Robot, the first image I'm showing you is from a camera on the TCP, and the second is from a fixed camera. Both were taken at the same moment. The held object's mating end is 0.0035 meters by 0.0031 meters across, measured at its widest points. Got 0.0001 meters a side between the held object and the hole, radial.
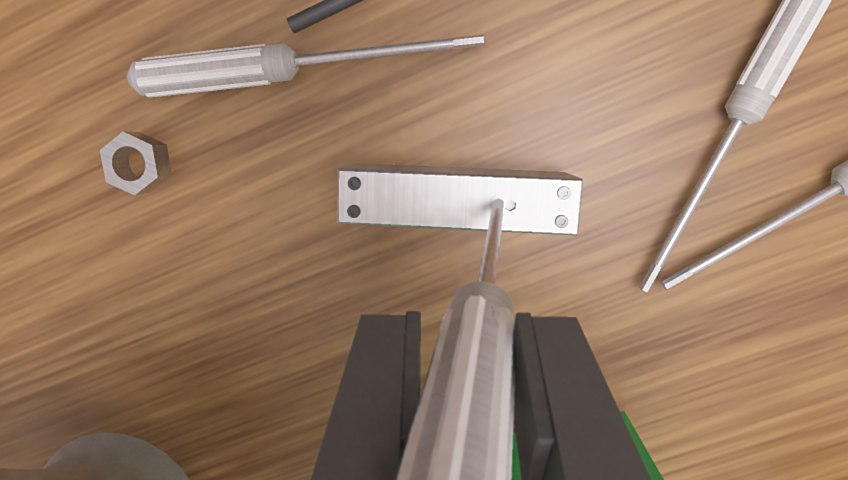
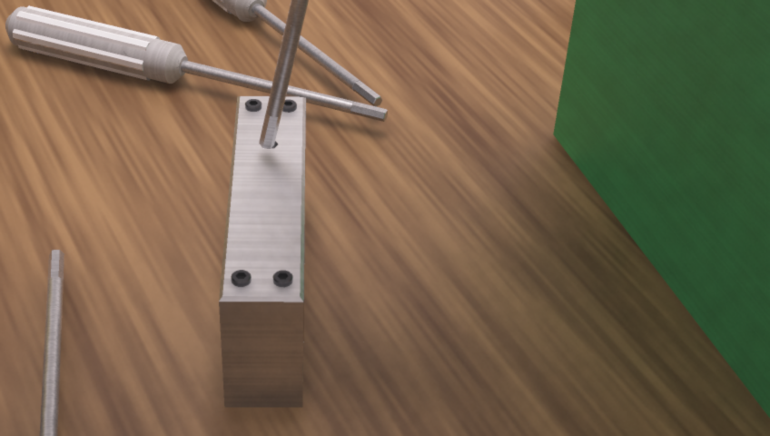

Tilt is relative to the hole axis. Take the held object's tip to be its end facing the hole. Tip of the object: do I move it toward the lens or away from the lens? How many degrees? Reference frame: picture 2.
Toward the lens, 5.8°

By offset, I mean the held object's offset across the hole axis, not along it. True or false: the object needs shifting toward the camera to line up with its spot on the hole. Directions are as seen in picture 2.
False

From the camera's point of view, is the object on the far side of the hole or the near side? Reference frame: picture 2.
The near side

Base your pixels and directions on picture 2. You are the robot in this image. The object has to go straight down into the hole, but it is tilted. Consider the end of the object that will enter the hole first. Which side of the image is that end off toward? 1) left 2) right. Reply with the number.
1

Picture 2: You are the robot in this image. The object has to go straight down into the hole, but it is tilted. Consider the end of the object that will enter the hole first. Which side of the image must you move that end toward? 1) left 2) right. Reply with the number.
2

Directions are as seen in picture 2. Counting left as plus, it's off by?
1 mm

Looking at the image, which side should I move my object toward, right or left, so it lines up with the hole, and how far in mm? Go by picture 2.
Right, 1 mm

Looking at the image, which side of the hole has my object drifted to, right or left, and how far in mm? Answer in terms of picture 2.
Left, 1 mm
